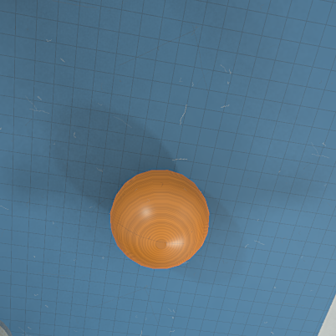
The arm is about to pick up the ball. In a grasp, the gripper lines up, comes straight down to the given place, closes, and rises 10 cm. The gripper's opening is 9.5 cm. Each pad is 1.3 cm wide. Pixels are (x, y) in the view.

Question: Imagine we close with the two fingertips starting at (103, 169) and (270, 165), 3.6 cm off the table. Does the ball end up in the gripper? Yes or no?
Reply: No
